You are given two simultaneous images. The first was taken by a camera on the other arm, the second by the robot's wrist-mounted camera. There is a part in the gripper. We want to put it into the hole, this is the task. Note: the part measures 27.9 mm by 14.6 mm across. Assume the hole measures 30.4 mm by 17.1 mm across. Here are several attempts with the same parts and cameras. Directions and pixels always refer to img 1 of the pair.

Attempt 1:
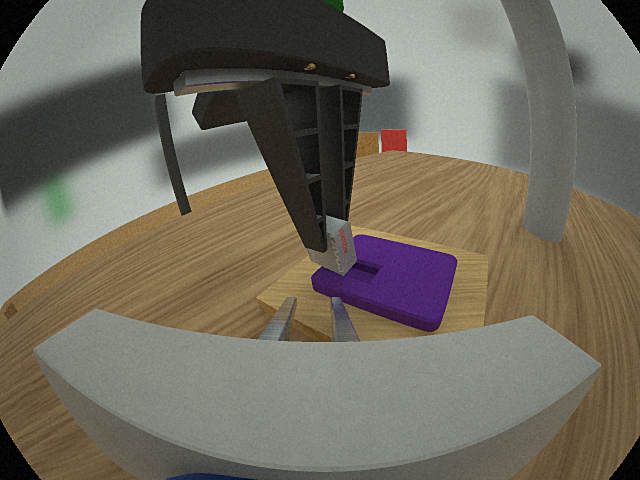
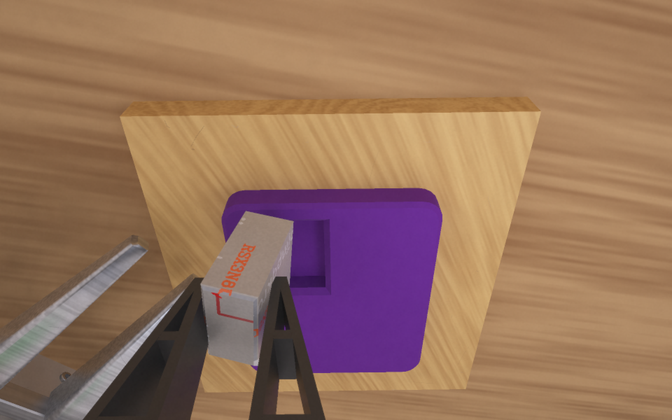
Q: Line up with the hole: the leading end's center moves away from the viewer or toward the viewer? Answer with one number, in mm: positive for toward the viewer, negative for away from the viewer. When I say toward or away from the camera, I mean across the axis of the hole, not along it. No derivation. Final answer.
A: -1.1
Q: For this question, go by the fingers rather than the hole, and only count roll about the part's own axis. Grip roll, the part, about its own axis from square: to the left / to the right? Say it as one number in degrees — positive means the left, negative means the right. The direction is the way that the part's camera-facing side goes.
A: 7
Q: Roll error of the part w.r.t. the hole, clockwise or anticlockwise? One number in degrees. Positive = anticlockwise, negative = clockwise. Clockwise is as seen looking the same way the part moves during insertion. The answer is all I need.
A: -7

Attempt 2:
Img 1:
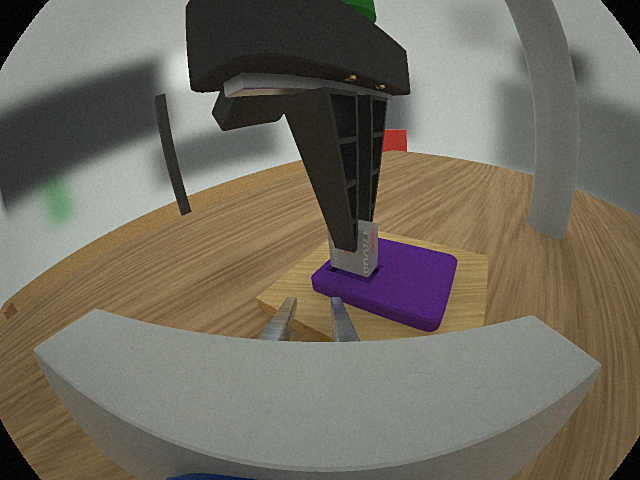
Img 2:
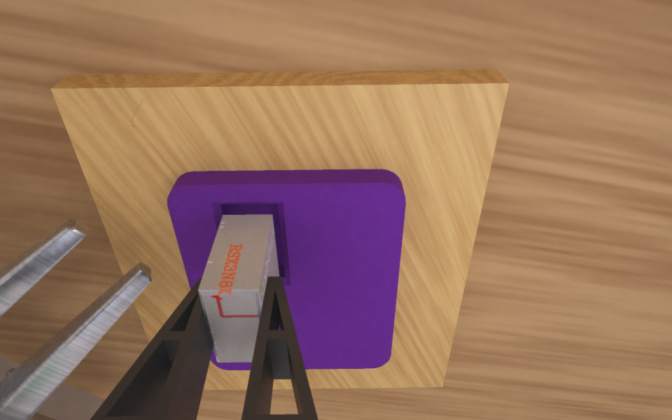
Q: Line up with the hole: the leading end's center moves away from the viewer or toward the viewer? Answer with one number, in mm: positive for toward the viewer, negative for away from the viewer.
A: 0.0
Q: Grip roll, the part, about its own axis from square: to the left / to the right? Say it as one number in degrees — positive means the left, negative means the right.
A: 0
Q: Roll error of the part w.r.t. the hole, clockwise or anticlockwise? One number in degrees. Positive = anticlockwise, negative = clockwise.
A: 0

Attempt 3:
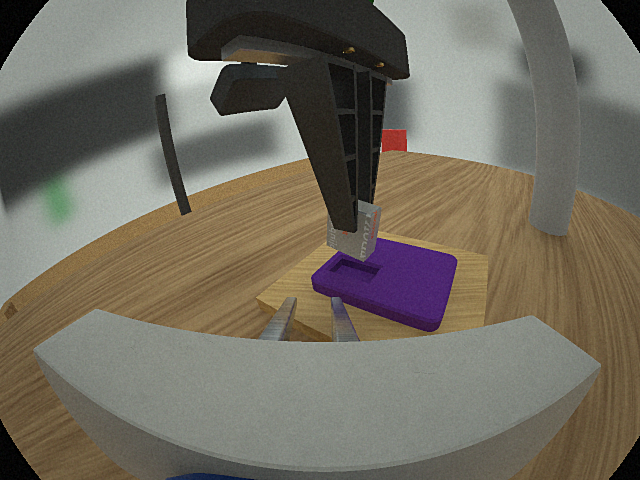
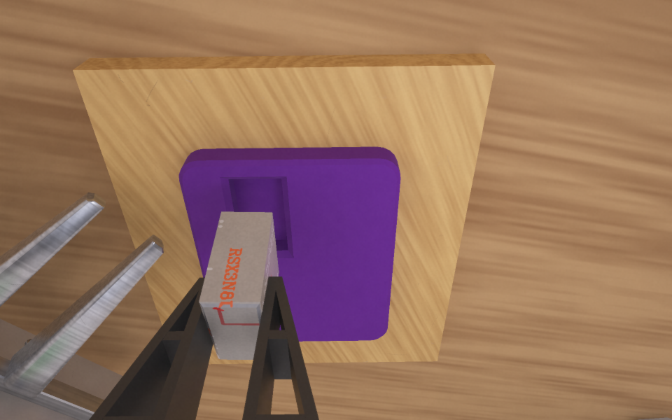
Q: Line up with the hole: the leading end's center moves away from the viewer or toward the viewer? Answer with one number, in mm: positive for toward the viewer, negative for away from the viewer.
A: 1.3
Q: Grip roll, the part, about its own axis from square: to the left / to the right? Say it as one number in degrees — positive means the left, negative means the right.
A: 2
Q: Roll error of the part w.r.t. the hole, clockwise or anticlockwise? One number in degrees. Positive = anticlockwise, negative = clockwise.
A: -2

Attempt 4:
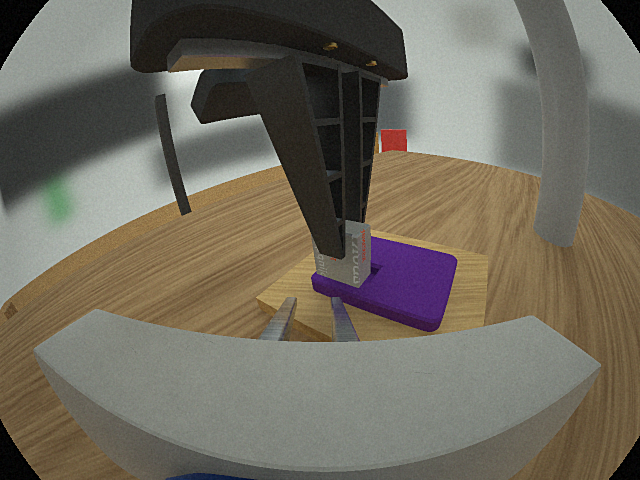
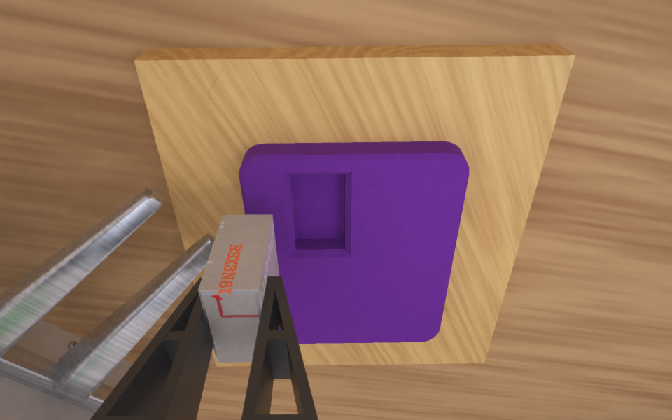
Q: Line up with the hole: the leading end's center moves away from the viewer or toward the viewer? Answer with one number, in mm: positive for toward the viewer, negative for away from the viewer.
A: -19.8
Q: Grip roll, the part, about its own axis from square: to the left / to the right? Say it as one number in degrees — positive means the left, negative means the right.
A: 0
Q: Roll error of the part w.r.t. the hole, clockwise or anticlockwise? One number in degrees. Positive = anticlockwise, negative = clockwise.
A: 0

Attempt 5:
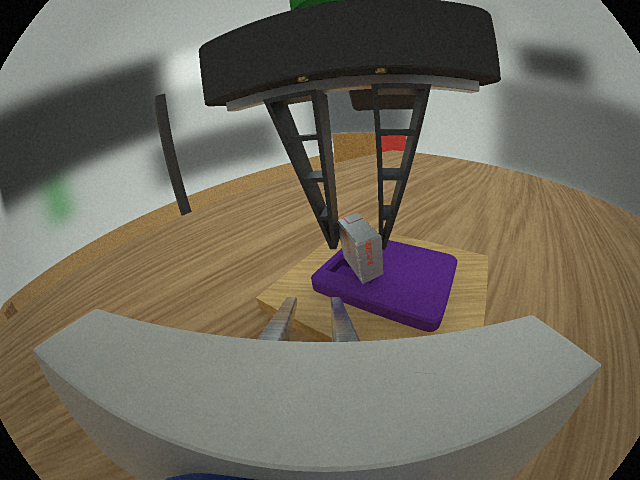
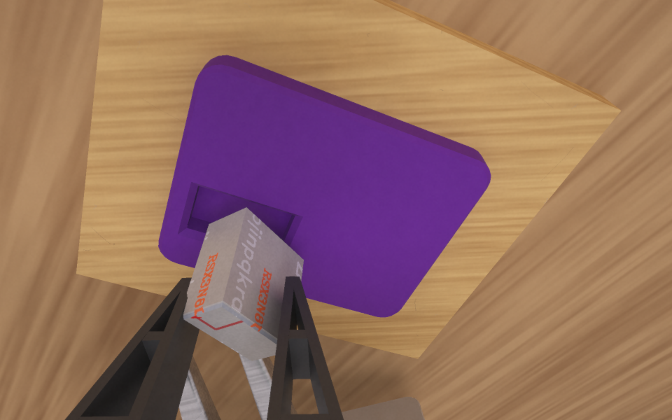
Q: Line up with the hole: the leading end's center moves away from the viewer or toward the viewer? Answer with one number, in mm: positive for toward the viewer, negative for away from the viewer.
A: -3.6
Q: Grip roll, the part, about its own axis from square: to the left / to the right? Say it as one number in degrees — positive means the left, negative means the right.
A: -32
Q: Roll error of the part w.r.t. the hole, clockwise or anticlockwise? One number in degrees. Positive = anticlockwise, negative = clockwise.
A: -36
